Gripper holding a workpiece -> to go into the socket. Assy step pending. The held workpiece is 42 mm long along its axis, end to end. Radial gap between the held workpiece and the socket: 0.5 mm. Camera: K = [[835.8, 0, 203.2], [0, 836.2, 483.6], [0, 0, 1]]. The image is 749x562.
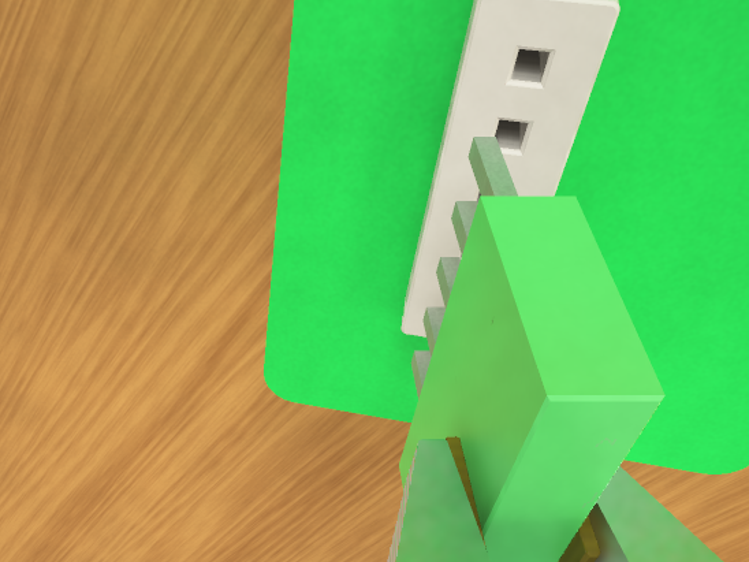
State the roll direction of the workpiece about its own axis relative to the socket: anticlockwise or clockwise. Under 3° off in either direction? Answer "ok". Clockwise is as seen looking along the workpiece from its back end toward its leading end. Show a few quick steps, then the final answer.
Across its leading end, its midline runs from (438, 264) to (457, 264)
Matched to the socket, that would run from (438, 264) to (457, 264)
So it's rolled about 0°
Answer: ok

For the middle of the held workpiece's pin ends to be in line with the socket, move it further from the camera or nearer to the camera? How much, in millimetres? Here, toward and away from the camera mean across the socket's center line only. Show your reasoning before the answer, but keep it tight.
Leading end at (447, 264), socket at (491, 198)
Gap along the axis ≈ 8.7 mm
Pushed straight in, it lands at (451, 227)
Its miss has a component of 28.5 px further from the camera
Scale that way ≈ 7.07 px/mm
Offset = 28.5 / 7.07 = 4.0 mm
Answer: Nearer, 4.0 mm

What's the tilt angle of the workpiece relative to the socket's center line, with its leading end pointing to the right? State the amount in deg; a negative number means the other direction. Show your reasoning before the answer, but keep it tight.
Leading end at (447, 264)
30 mm back along its center line: (498, 450)
If it were straight, that would be at (432, 429)
The difference has a component of 67.9 px to the right
At about 10.17 px/mm, that's 67.9 / 10.17 = 6.7 mm
Its back end leans asin(6.7 / 30) = 13° that way, so its leading end points to the left
Answer: -13

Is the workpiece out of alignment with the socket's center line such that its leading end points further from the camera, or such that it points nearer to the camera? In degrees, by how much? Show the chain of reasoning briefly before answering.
If it were straight, the workpiece would be seen about 33° from end-on
It's seen about 41° from end-on
Its back end leans 41 - 33 = 8° further from the camera, so its leading end points nearer to the camera
Answer: Nearer, 8°

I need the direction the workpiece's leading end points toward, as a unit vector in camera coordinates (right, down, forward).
[0.00, -0.80, 0.60]

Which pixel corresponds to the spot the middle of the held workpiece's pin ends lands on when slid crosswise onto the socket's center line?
(490, 235)
